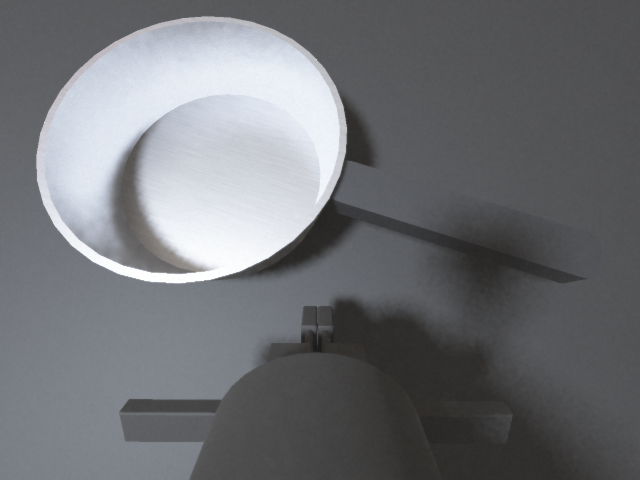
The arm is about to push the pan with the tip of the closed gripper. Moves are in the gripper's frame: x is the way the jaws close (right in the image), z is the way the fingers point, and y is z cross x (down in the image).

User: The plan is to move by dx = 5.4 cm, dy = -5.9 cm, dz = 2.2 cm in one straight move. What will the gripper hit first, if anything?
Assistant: The pan
